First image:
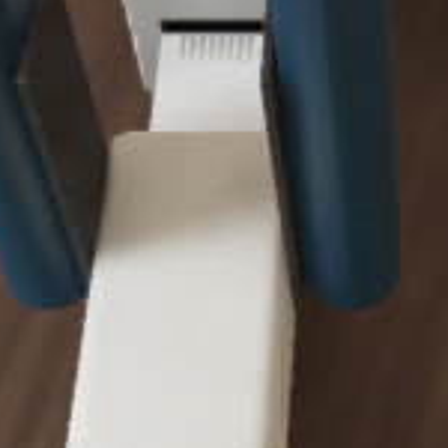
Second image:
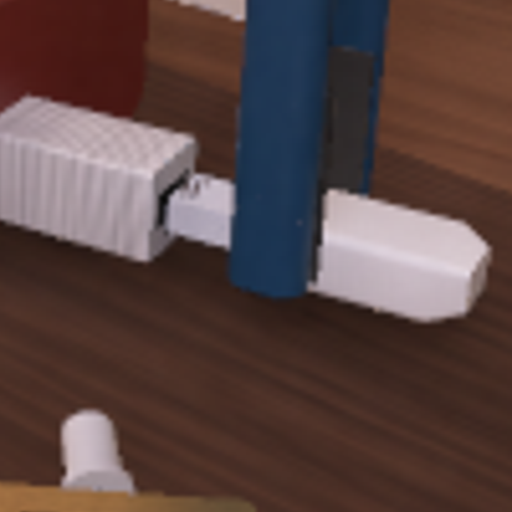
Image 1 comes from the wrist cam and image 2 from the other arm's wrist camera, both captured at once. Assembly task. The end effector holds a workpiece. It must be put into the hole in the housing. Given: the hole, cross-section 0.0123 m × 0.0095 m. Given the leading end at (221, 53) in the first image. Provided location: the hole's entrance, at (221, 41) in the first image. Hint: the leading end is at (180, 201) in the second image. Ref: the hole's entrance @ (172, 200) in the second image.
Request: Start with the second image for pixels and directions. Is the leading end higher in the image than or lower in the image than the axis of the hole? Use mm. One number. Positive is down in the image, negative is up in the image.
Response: -0.1
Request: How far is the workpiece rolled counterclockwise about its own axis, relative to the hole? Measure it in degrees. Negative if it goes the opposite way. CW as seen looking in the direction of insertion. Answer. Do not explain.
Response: 0
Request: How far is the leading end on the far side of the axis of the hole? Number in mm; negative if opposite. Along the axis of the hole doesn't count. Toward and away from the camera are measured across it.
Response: 0.1
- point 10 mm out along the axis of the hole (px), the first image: (214, 115)
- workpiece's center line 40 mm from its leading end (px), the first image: (187, 382)
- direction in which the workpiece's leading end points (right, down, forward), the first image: [0.00, -0.84, 0.55]
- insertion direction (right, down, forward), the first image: [0.00, -0.84, 0.55]
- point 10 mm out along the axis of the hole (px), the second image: (222, 213)
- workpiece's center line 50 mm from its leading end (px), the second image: (441, 270)
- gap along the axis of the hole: 1.6 mm
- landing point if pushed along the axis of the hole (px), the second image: (173, 199)
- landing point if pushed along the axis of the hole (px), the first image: (222, 41)
